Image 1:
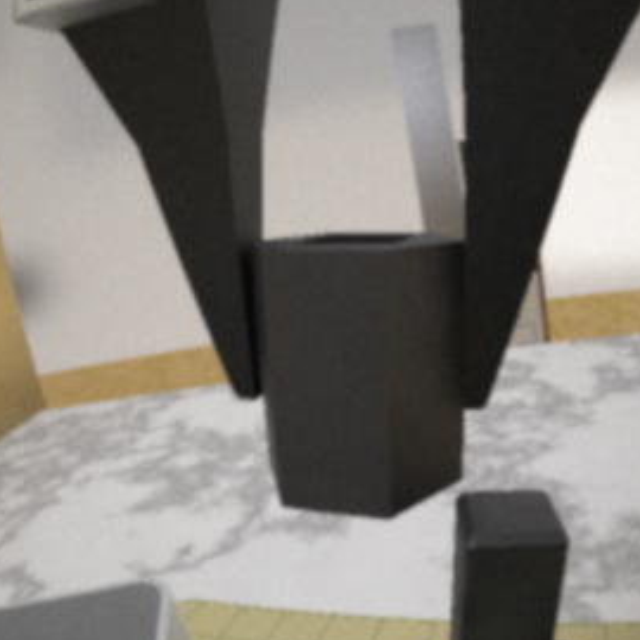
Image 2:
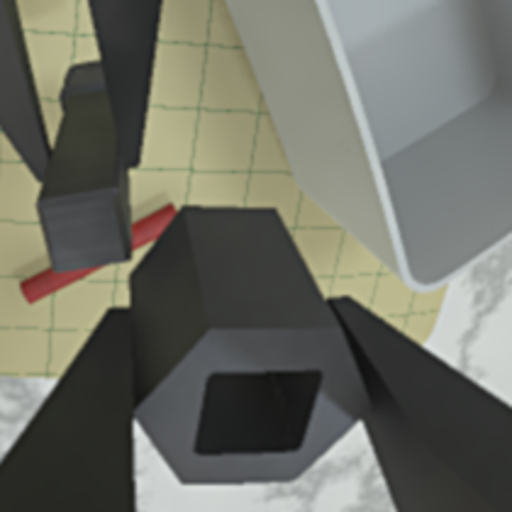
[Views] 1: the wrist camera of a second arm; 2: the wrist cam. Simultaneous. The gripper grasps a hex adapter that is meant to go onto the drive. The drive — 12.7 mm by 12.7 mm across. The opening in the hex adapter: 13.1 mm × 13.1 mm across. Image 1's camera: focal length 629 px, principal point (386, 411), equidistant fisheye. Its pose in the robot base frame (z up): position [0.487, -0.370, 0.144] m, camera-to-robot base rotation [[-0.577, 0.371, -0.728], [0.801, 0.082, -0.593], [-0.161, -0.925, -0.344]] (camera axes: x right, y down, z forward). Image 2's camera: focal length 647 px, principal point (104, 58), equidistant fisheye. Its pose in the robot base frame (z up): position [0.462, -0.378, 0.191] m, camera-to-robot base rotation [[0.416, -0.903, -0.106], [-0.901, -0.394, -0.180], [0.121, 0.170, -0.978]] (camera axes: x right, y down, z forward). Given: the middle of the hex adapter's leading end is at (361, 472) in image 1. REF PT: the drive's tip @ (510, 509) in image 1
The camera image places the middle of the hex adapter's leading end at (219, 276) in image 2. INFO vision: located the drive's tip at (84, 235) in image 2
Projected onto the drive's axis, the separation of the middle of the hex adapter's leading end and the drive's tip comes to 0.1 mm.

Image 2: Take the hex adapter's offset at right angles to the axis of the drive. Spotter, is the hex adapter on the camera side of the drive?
No
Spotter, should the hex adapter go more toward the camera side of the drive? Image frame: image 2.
Yes
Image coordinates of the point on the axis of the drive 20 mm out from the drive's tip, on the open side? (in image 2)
(76, 309)
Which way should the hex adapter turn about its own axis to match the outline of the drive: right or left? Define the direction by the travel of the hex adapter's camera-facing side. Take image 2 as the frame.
Left
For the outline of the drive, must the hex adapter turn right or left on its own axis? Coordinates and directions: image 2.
Left
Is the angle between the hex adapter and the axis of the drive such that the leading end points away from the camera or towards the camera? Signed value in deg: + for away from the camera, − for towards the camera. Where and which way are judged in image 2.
0
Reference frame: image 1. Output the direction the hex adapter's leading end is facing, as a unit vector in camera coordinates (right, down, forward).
[0.02, 0.94, 0.35]
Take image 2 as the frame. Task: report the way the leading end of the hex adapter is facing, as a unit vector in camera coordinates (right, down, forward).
[0.02, -0.19, 0.98]
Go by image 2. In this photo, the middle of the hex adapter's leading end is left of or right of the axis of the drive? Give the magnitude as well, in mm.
Right, 19.5 mm
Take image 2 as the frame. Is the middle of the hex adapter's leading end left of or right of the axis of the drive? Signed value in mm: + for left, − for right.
-19.5
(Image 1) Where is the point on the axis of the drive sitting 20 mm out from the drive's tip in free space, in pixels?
(520, 352)
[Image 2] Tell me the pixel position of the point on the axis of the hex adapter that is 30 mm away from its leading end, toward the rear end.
(254, 405)
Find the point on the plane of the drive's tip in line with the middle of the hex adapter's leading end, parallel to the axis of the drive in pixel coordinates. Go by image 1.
(362, 473)
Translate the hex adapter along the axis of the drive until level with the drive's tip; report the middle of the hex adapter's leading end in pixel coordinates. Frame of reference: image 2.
(219, 276)
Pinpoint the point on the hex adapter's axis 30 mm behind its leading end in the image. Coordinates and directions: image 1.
(354, 252)
